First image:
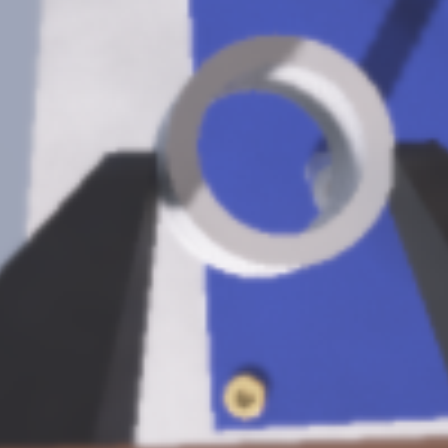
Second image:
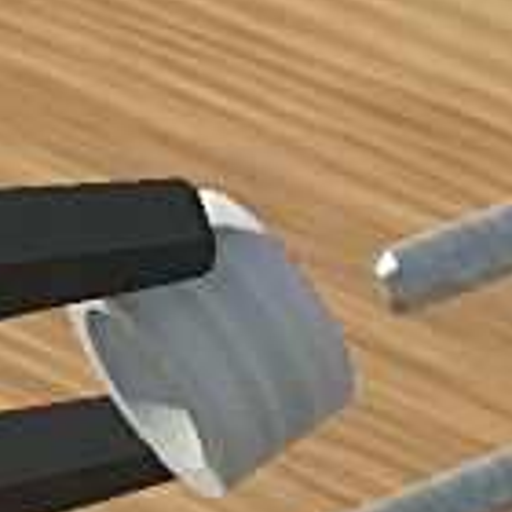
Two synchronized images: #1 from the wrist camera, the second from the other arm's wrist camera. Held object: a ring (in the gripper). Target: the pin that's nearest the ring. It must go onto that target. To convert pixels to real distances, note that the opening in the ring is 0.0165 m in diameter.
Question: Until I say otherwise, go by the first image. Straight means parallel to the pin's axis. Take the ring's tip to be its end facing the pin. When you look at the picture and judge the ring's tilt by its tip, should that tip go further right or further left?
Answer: The tip should go further right.
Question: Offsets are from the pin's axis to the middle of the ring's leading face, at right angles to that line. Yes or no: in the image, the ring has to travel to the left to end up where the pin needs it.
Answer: No
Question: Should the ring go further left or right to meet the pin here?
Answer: right
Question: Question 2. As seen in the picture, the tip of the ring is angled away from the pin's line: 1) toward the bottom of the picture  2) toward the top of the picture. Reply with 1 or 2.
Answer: 1
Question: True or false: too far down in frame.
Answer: False
